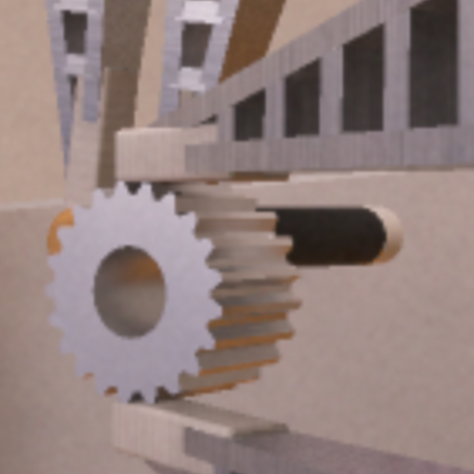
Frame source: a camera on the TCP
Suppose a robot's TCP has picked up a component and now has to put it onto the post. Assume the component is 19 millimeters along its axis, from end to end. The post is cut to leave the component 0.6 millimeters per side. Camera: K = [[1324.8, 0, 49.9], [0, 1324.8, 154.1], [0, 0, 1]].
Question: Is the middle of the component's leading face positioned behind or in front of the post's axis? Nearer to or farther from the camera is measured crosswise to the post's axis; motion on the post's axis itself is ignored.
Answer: in front
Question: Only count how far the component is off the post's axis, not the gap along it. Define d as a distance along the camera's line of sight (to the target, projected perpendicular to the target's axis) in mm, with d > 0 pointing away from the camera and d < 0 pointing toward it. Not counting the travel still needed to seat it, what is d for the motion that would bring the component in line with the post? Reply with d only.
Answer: 28.1
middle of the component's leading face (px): x=211, y=286
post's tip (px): x=66, y=243
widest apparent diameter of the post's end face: 47 px
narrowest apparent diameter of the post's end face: 36 px
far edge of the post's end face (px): x=48, y=244
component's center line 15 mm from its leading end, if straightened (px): x=149, y=290
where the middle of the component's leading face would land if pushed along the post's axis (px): x=217, y=285
